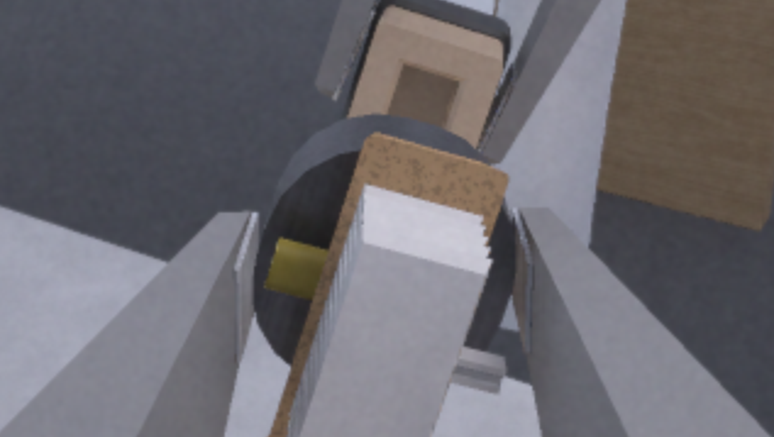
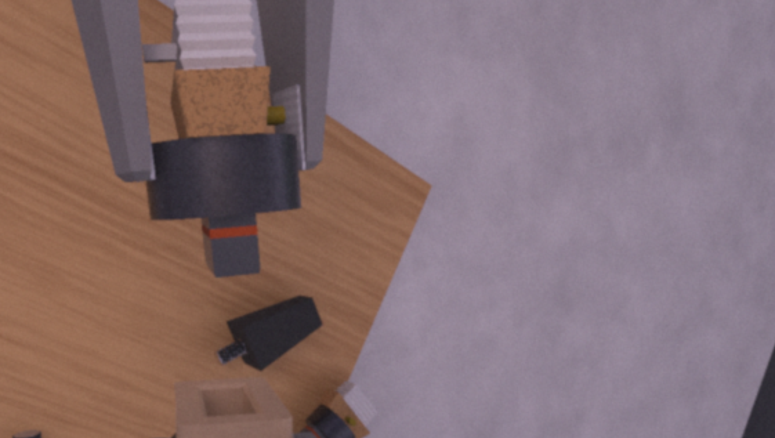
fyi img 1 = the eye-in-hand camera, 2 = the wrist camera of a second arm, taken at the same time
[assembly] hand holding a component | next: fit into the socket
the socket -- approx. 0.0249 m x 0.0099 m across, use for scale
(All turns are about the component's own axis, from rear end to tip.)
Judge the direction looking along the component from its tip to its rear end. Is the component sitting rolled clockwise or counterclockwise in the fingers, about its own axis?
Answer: Counterclockwise
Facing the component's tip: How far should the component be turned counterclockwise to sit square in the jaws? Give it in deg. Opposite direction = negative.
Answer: -17
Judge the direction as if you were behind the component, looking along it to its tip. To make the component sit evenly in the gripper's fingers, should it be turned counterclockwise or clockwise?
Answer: Counterclockwise
